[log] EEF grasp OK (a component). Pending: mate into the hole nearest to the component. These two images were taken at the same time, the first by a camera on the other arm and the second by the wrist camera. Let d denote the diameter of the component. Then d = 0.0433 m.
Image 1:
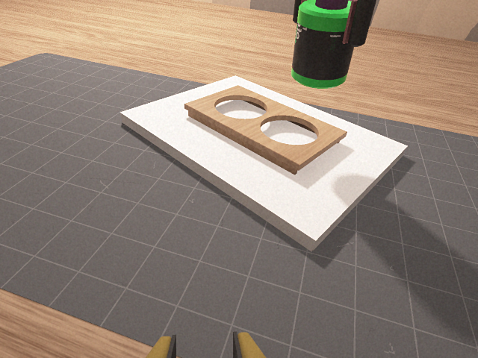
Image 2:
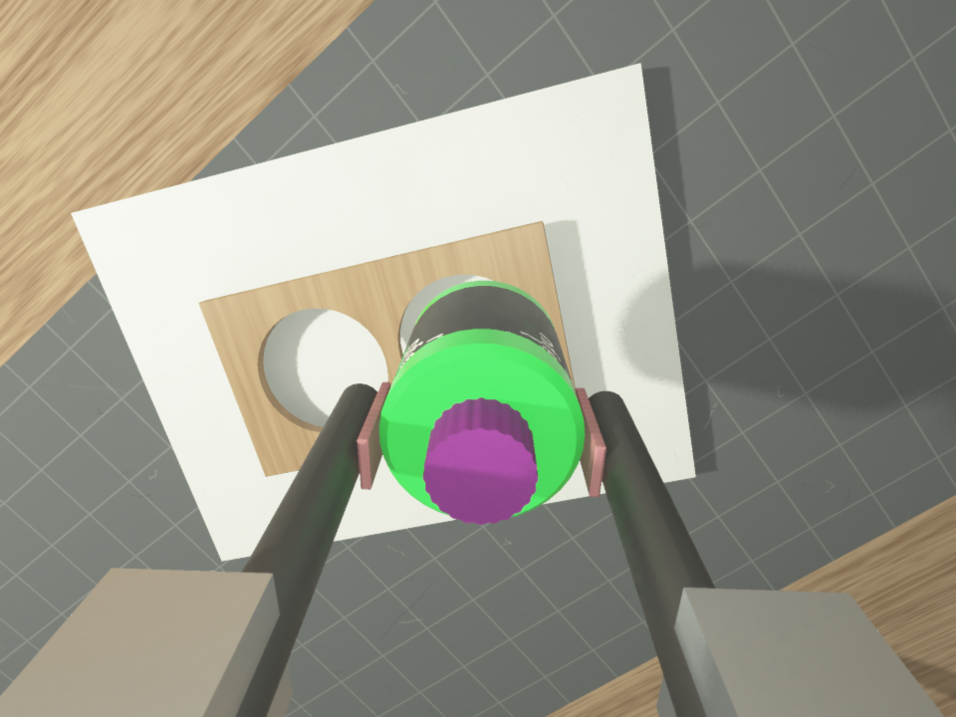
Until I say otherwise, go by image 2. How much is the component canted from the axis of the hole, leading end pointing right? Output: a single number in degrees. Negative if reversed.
-1

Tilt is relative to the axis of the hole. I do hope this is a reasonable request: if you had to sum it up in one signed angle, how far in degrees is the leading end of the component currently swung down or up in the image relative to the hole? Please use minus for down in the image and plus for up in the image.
+6°

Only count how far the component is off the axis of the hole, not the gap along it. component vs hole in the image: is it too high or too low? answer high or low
high

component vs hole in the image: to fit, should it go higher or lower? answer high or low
low

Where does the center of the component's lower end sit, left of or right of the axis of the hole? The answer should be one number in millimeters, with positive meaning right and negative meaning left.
9

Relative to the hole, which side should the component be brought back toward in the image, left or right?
Left
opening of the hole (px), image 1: (289, 128)
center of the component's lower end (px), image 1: (317, 77)
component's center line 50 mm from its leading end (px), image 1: (330, 8)
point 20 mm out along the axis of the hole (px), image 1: (293, 108)
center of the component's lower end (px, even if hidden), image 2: (484, 349)
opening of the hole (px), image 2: (465, 342)
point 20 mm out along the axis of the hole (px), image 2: (461, 357)
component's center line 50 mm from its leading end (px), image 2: (481, 439)
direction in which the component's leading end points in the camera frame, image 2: [0.02, -0.39, 0.92]
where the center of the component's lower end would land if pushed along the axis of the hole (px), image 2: (488, 314)
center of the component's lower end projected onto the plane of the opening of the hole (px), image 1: (305, 130)

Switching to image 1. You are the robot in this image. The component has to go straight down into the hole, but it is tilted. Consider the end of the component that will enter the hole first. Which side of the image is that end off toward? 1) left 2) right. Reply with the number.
2

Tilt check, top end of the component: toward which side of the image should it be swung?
Right
